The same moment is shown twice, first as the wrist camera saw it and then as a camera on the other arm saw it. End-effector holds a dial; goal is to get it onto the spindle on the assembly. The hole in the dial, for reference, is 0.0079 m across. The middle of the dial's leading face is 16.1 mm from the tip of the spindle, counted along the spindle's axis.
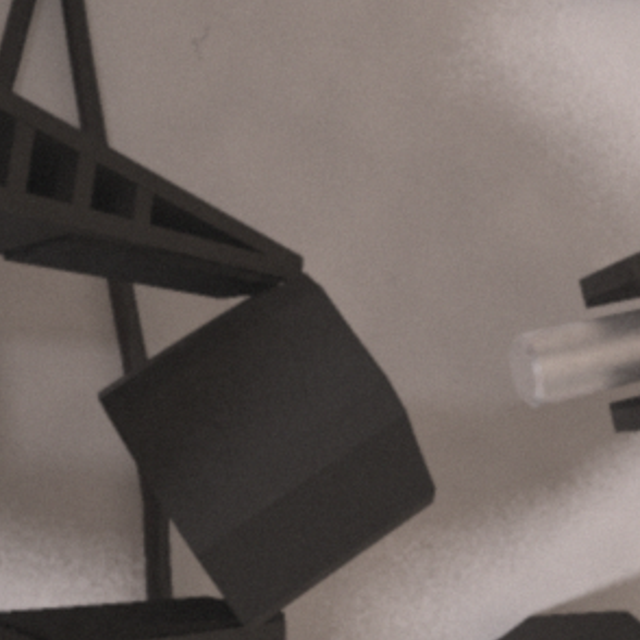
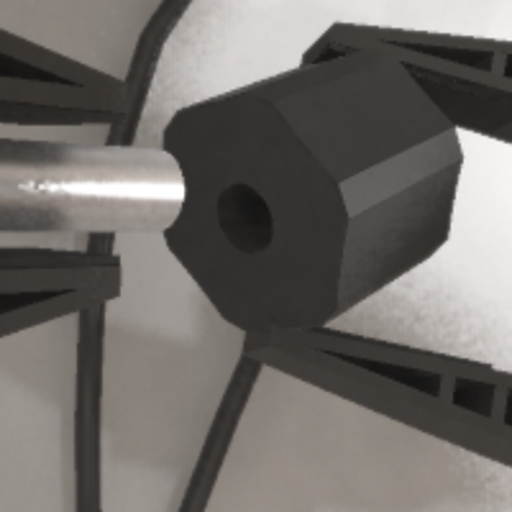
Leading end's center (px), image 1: (356, 386)
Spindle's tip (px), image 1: (522, 372)
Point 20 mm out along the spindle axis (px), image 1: (331, 418)
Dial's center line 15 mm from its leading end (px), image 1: (230, 468)
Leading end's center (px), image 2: (244, 218)
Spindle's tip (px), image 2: (160, 190)
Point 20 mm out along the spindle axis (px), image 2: (296, 195)
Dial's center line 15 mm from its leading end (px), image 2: (329, 177)
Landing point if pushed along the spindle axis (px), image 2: (132, 217)
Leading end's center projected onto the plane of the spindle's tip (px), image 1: (504, 351)
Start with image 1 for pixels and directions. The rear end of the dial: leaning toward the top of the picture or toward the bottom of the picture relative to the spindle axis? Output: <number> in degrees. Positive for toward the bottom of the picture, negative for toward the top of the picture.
19
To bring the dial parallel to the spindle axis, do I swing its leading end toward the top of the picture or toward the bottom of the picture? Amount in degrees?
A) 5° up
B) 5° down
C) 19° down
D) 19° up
C
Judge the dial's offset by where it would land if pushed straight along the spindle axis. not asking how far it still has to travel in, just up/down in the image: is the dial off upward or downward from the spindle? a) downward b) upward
b
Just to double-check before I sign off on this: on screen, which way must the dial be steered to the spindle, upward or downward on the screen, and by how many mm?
Downward, 2.5 mm
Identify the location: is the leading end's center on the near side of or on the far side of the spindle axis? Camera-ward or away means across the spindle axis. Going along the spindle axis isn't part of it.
Far side
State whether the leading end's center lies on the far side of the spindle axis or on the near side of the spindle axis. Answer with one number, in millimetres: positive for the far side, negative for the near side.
3.9
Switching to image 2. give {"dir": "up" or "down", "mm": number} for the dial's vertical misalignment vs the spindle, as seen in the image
{"dir": "down", "mm": 2.6}
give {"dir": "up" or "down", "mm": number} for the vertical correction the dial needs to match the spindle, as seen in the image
{"dir": "up", "mm": 2.6}
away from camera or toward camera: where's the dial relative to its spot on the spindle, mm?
away from camera, 3.9 mm
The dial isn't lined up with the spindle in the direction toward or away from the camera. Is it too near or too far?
Too far
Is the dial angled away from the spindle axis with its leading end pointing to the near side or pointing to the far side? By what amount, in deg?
1° to the far side
